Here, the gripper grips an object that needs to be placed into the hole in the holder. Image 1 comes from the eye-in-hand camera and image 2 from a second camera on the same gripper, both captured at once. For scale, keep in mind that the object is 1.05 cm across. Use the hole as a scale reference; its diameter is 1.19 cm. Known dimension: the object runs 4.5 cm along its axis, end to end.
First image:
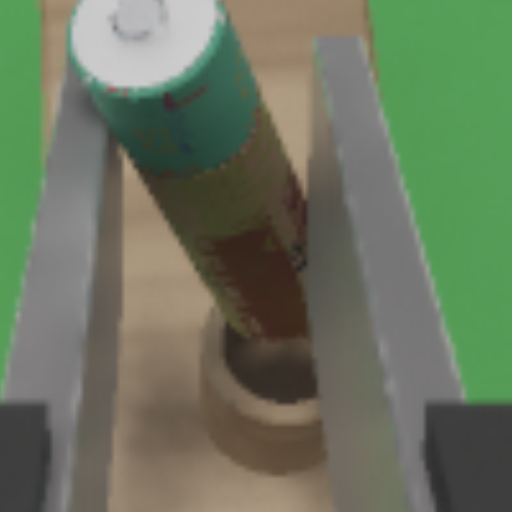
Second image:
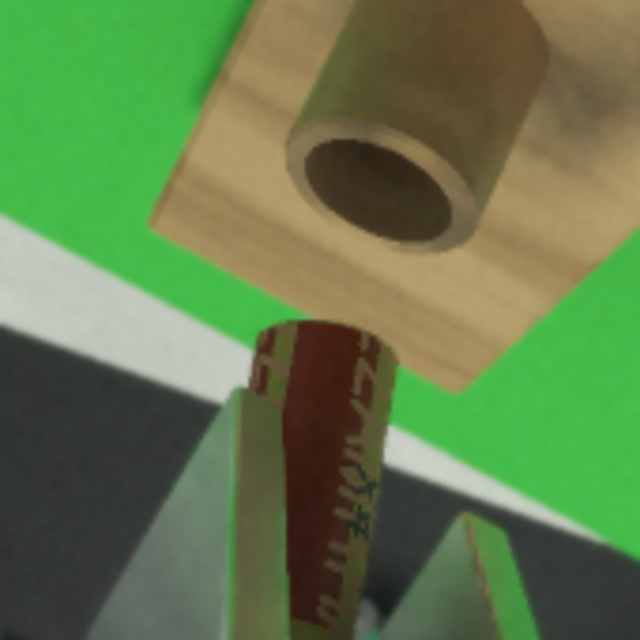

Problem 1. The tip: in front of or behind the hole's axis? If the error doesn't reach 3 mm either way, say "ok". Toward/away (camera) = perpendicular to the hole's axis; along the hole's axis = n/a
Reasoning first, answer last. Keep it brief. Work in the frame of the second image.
The second image: tip at (327, 347), hole at (377, 192)
The first image: tip at (276, 286), hole at (285, 343)
Let g be the gap along the axis, d the offset away from the second image's camera, and s the offset to the right in the second image
s ≈ 1.5 mm
In the second image it looks 11.4 mm out along the axis: 0.85 g + 0.52 d = 11.4
In the first image it looks 4.7 mm out along the axis: 0.38 g + 0.87 d - 0.32 s = 4.7
Solving: g = 13.3 mm, d = 0.1 mm
=> ok
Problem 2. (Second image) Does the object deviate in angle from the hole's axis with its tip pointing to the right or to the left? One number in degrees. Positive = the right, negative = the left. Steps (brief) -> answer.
Tip at (327, 347)
10 mm back along its center line: (306, 476)
If it were straight, that would be at (274, 463)
The difference has a component of 34.5 px to the right
At about 14.06 px/mm, that's 34.5 / 14.06 = 2.5 mm
Its tail end leans asin(2.5 / 10) = 14° that way, so its tip points to the left
=> -14
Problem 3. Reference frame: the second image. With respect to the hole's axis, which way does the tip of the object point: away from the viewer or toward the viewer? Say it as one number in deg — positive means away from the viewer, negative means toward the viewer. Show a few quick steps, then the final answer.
If it were straight, the object would be seen about 63° from end-on
It's seen about 66° from end-on
Its tail end leans 66 - 63 = 3° away from the viewer, so its tip points toward the viewer
=> -3
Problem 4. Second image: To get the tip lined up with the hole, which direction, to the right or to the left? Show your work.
Tip at (327, 347), hole at (377, 192)
Gap along the axis ≈ 13.2 mm
Pushed straight in, it lands at (395, 203)
Its miss has a component of 20.6 px to the right
Scale that way ≈ 13.4 px/mm
Offset = 20.6 / 13.4 = 1.5 mm
=> Left
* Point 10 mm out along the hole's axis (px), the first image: (292, 301)
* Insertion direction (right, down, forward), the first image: [-0.01, 0.44, 0.90]
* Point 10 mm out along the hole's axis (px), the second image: (326, 301)
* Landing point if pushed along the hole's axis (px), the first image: (268, 343)
